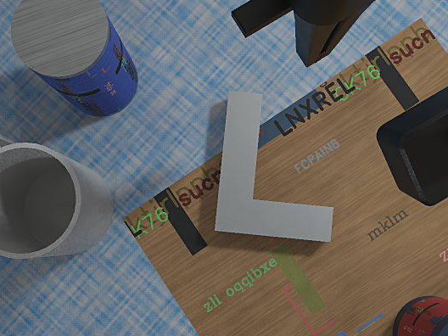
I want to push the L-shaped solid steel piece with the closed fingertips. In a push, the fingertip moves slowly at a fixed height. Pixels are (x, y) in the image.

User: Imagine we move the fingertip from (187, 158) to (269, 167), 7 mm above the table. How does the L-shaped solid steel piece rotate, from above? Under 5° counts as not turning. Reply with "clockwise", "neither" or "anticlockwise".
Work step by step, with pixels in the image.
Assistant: In the image, it goes mostly right.
The center of mass is at (257, 184).
The push's line passes above the center of mass.
Pushing right, above the center of mass, turns it clockwise.
Answer: clockwise
